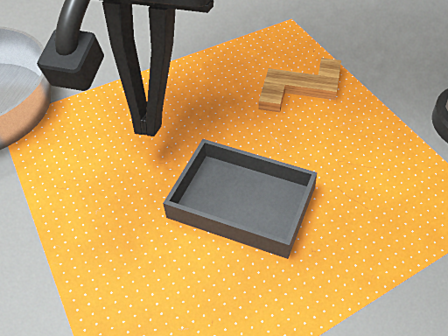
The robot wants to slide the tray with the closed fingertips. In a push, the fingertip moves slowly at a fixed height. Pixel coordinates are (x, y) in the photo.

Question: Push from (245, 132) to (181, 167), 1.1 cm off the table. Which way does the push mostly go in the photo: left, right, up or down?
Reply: left

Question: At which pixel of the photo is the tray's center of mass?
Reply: (242, 197)

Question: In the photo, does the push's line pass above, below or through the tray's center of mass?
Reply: Above it

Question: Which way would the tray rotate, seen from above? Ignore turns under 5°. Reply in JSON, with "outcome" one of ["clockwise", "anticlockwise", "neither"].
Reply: {"outcome": "anticlockwise"}
